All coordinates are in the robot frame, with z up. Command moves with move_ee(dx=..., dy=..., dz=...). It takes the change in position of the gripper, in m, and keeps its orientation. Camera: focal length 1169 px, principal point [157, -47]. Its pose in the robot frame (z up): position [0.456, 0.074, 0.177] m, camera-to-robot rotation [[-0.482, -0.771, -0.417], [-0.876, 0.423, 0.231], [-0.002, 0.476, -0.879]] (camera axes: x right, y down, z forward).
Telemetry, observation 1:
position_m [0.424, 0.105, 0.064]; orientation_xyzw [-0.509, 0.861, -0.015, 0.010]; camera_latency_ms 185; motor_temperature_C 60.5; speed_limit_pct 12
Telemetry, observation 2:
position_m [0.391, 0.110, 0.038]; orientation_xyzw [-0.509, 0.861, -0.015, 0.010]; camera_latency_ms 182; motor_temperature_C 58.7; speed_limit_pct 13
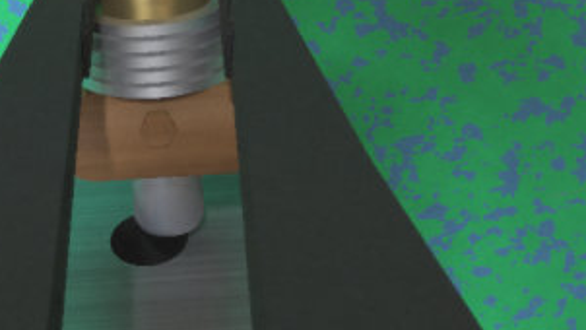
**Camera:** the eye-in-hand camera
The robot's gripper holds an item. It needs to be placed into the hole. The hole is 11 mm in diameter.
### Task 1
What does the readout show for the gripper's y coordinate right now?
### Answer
0.110

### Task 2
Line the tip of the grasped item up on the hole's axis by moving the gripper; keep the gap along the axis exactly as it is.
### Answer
move_ee(dx=0.001, dy=0.003, dz=0.001)

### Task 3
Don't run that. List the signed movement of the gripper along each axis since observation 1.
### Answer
[-0.033, 0.005, -0.026]
